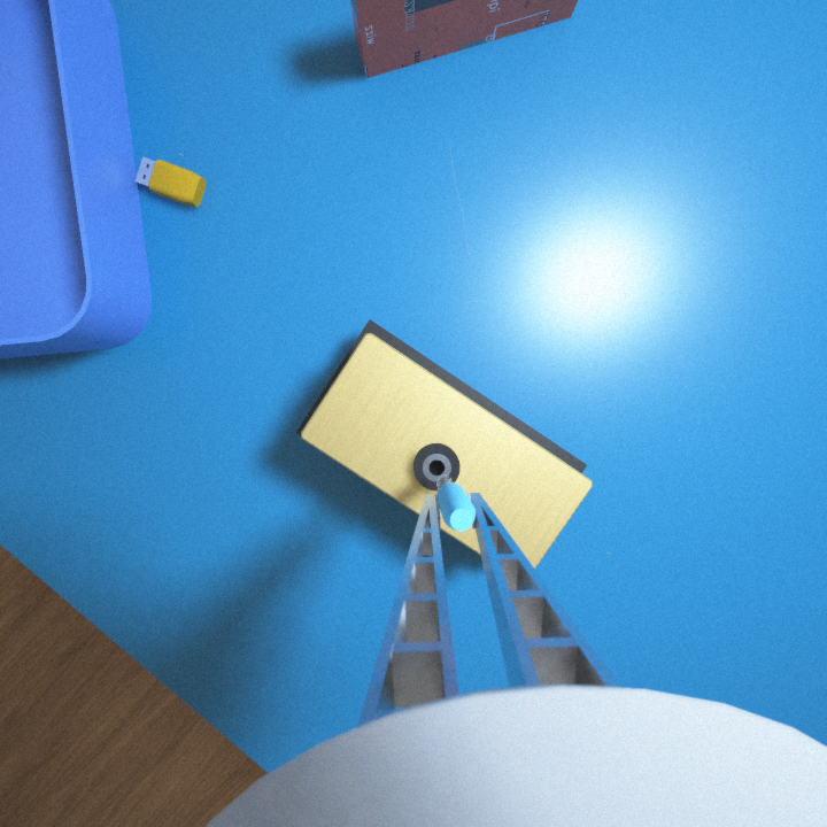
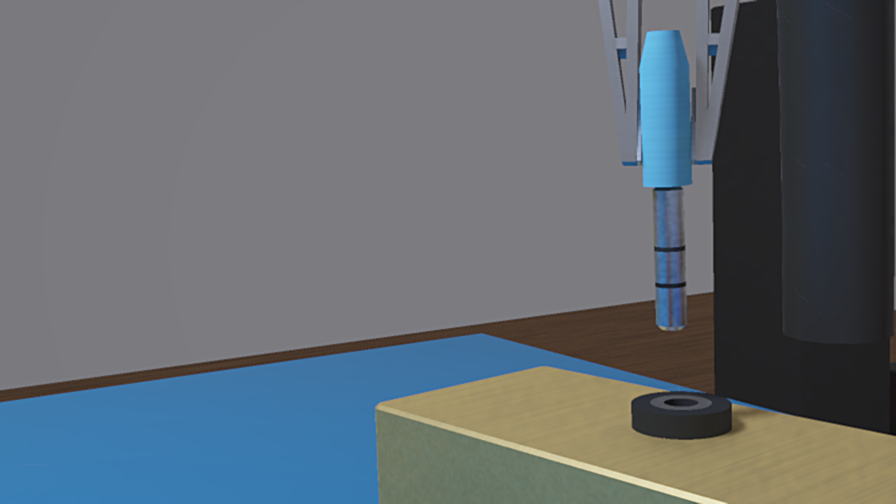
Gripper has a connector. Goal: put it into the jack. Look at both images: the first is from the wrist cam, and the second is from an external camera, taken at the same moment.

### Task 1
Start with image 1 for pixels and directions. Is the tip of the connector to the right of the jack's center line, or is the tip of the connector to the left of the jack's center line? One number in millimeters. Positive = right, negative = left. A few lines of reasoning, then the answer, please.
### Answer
Tip at (443, 481), jack at (436, 467)
Gap along the axis ≈ 15.0 mm
Pushed straight in, it lands at (441, 474)
Its miss has a component of 4.5 px right
Scale that way ≈ 2.29 px/mm
Offset = 4.5 / 2.29 = 2.0 mm
Final answer: +2.0
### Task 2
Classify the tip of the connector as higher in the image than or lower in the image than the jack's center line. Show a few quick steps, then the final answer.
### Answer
Tip at (443, 481), jack at (436, 467)
Gap along the axis ≈ 15.0 mm
Pushed straight in, it lands at (441, 474)
Its miss has a component of 6.6 px toward the bottom of the picture
Scale that way ≈ 2.27 px/mm
Offset = 6.6 / 2.27 = 2.9 mm
Final answer: Lower
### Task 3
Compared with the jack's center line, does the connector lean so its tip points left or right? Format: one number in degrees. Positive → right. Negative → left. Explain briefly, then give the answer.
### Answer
Tip at (443, 481)
50 mm back along its center line: (457, 510)
If it were straight, that would be at (455, 516)
The difference has a component of 1.8 px right
At about 3.3 px/mm, that's 1.8 / 3.3 = 0.5 mm
Its tail end leans asin(0.5 / 50) = 1° that way, so its tip points left
Final answer: -1
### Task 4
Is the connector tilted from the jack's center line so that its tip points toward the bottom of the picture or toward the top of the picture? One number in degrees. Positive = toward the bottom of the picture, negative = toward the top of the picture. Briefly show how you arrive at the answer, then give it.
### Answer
Tip at (443, 481)
50 mm back along its center line: (457, 510)
If it were straight, that would be at (455, 516)
The difference has a component of 5.4 px toward the top of the picture
At about 3.25 px/mm, that's 5.4 / 3.25 = 1.7 mm
Its tail end leans asin(1.7 / 50) = 2° that way, so its tip points toward the bottom of the picture
Final answer: +2
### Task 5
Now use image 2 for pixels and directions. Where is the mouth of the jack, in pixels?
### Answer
(681, 402)
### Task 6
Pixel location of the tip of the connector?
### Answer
(671, 328)
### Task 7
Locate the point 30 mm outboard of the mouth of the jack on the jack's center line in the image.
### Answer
(679, 258)
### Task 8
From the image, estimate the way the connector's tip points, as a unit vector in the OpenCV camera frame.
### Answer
[0.05, 0.99, 0.13]
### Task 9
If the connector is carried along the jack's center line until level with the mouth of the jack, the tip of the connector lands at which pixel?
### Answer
(672, 398)
